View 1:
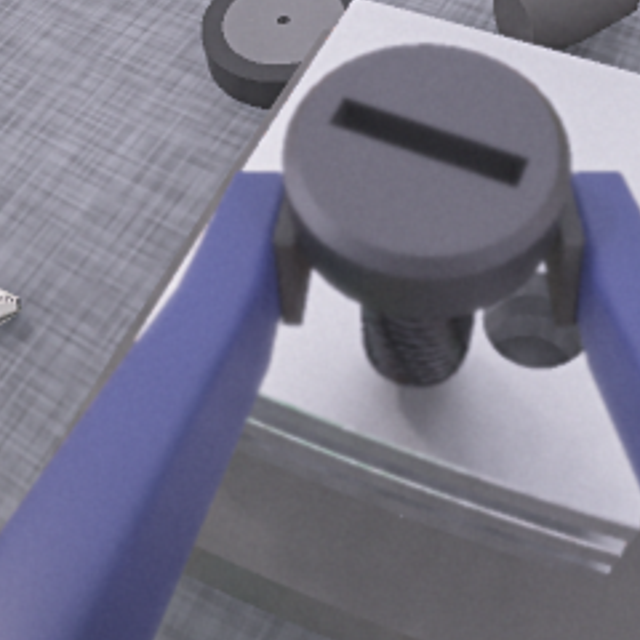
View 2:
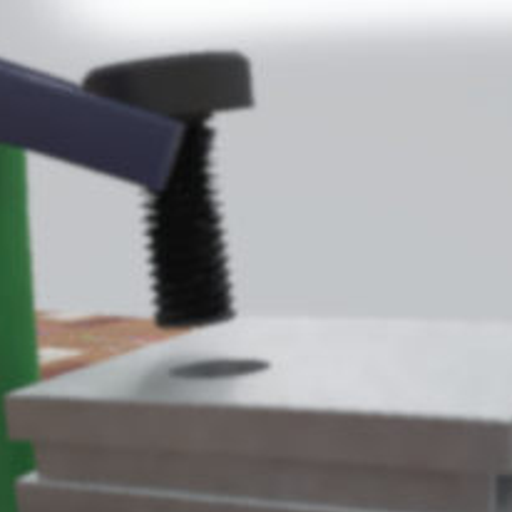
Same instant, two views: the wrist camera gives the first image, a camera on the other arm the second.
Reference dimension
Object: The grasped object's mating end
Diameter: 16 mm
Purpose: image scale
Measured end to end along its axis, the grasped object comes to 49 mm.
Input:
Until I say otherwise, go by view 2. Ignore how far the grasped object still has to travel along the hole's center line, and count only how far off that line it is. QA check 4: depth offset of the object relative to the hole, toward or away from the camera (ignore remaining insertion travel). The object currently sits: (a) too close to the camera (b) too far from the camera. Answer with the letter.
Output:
b
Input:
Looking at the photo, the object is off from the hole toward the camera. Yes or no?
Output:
No
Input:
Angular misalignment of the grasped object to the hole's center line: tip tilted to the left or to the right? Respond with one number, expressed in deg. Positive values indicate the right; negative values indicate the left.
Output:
+3
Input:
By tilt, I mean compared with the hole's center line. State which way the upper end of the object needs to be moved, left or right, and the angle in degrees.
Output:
Right, 3 degrees
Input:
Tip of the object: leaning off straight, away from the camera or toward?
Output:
Away
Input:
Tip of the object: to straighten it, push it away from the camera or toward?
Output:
Toward
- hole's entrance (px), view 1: (538, 318)
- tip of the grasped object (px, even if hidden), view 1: (416, 341)
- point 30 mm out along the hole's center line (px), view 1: (560, 206)
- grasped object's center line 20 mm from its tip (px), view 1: (420, 275)
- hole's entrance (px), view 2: (219, 368)
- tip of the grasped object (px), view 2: (195, 321)
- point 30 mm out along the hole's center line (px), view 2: (207, 191)
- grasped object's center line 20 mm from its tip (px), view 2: (182, 215)
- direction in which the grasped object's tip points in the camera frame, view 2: [0.10, 0.93, 0.37]
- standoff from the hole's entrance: 5.6 mm
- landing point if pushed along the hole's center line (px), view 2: (198, 351)
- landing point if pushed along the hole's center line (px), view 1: (416, 358)
